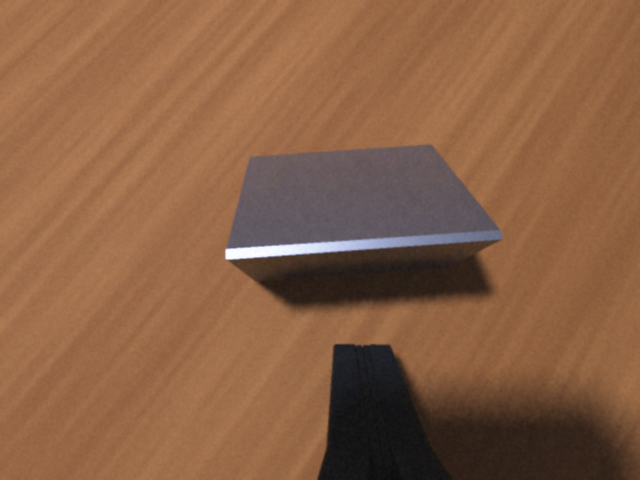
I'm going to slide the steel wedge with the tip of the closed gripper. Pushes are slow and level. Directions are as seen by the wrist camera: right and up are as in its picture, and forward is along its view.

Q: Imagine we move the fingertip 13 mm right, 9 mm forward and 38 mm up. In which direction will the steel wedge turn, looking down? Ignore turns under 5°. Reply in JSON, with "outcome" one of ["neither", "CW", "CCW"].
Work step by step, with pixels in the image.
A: The push goes from [360, 379] to [402, 230].
In the image, it goes mostly up.
The center of mass is at [350, 217]. Projected to the push's height, it's at [349, 221].
The push's line passes right of the center of mass.
Pushing up, right of the center of mass, turns it counterclockwise.
Answer: {"outcome": "CCW"}

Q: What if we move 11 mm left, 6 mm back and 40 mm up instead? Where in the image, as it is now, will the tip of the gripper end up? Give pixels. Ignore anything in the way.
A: [316, 218]

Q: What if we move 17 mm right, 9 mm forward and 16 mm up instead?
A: [418, 308]

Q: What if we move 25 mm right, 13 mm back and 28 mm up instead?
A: [480, 272]

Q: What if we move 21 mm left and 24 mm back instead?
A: [260, 427]
